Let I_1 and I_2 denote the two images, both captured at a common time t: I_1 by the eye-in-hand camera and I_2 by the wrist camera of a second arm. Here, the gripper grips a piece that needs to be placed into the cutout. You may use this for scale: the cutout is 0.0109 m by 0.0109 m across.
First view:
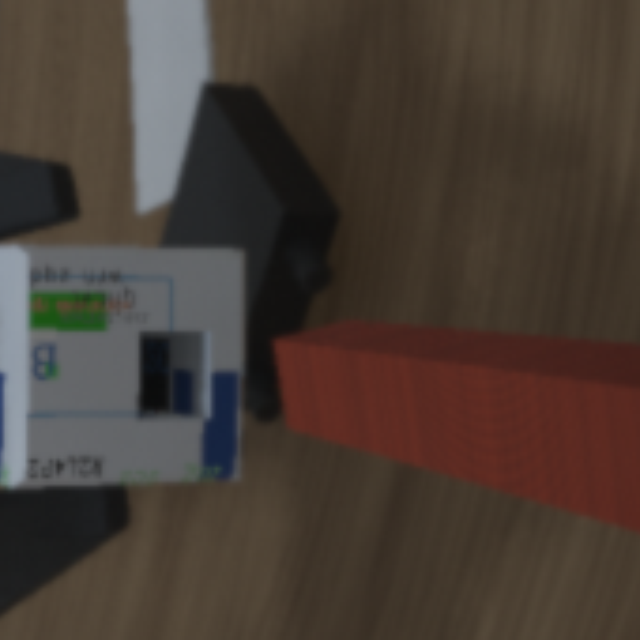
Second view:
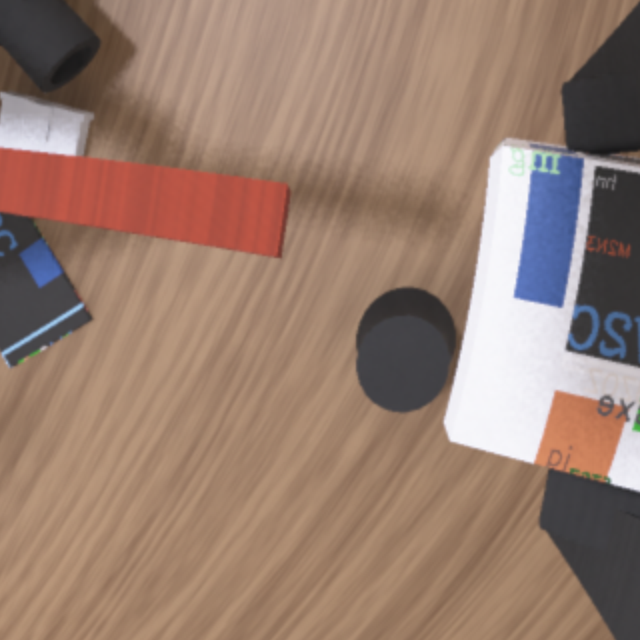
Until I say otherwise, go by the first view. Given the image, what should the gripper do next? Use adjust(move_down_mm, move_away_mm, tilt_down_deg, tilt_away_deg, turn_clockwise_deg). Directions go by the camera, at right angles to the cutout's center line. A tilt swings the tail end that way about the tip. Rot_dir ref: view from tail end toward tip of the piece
adjust(1.4, -2.2, -2, 12, 13)
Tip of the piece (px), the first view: [318, 374]
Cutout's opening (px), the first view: [175, 375]
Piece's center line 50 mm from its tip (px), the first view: [558, 417]
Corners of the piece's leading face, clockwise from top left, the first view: [273, 339], [348, 319], [362, 407], [287, 428]
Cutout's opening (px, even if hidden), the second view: [483, 250]
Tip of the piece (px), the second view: [284, 222]
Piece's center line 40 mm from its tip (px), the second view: [29, 184]
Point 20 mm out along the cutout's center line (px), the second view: [340, 225]
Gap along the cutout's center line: 28.8 mm
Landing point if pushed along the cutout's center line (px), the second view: [482, 257]
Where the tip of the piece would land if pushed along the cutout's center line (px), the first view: [190, 364]
